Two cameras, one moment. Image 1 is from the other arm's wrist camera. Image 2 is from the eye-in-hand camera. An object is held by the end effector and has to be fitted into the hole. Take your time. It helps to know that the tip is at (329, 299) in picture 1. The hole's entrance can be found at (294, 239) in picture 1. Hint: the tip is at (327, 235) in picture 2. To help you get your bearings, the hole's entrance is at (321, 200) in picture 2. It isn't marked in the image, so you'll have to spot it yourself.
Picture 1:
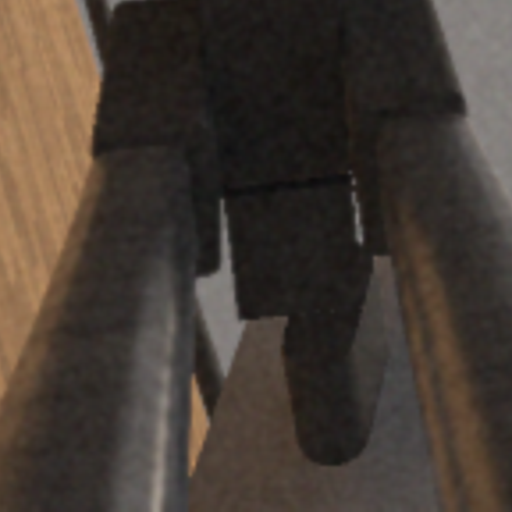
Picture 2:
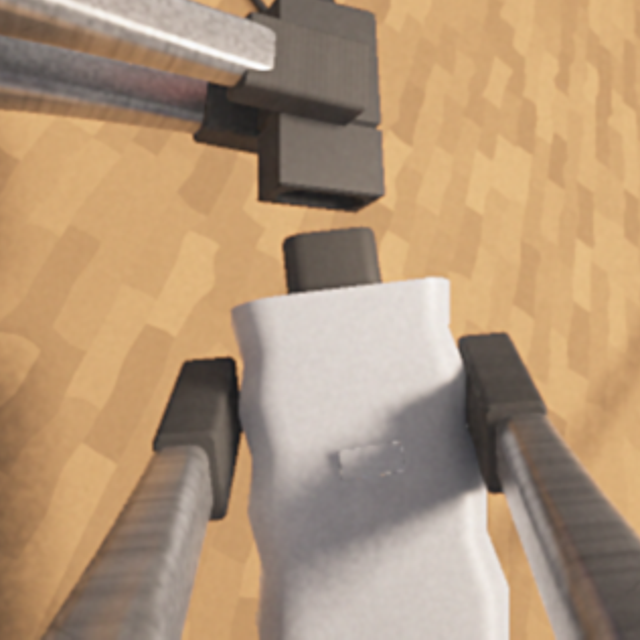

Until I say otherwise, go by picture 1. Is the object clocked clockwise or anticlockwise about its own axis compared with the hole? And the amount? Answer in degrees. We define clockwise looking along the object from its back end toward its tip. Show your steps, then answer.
Across its tip, its midline runs from (295, 295) to (364, 304)
Matched to the hole, that would run from (294, 305) to (364, 294)
So it's rolled about 19° anticlockwise
Answer: 19° anticlockwise
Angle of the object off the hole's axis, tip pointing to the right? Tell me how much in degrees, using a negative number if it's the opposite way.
-3
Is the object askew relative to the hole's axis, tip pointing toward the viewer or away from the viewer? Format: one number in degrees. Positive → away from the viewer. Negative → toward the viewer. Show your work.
Tip at (329, 299)
20 mm back along its center line: (355, 462)
If it were straight, that would be at (347, 482)
The difference has a component of 18.1 px away from the viewer
At about 9.25 px/mm, that's 18.1 / 9.25 = 2.0 mm
Its back end leans asin(2.0 / 20) = 6° that way, so its tip points toward the viewer
Answer: -6
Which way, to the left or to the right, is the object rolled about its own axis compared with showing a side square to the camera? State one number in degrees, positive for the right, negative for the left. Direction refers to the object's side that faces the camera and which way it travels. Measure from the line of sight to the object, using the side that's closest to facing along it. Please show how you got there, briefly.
Across its tip, its midline runs from (295, 295) to (364, 304)
Square to the camera, that would run from (294, 306) to (364, 293)
So it's rolled about 21° to the left
Answer: -21
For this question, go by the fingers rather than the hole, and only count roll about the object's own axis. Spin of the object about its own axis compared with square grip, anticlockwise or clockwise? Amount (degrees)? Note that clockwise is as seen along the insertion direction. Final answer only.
9° clockwise
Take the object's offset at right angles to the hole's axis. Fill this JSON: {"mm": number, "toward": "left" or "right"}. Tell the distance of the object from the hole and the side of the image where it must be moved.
{"mm": 2.5, "toward": "left"}
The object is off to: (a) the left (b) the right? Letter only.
b
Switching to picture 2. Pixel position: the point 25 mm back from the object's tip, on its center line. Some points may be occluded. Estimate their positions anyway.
(350, 401)
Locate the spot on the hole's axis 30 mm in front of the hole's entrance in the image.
(325, 393)
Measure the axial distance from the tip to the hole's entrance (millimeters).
6.5
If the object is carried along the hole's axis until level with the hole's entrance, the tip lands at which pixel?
(326, 195)
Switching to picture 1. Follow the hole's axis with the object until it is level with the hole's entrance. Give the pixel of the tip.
(323, 237)
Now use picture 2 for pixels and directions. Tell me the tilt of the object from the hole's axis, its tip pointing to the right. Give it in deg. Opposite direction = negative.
-6
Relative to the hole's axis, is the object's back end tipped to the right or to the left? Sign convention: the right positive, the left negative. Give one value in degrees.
6
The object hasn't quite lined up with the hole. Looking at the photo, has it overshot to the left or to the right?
It has overshot to the right.
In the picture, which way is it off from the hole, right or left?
right
